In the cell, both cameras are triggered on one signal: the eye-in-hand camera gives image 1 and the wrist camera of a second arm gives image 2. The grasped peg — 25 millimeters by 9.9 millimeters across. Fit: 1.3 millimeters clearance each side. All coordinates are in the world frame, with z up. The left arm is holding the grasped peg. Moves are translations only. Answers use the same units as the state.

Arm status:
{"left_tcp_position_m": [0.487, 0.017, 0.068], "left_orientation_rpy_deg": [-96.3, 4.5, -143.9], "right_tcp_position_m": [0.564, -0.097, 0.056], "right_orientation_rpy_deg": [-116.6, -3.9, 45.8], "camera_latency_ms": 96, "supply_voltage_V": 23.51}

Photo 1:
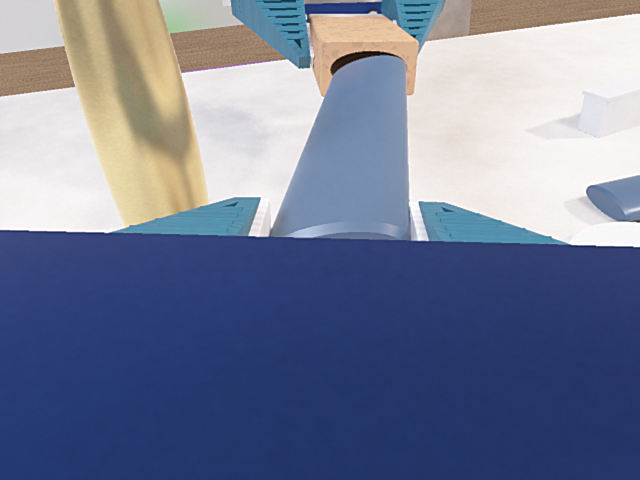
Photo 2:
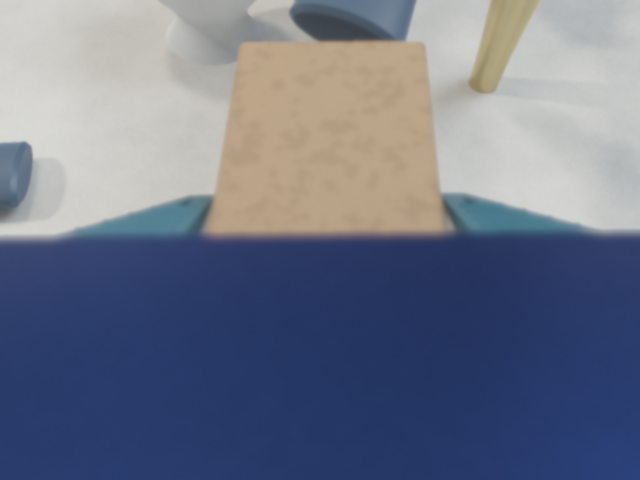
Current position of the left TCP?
[0.487, 0.017, 0.068]
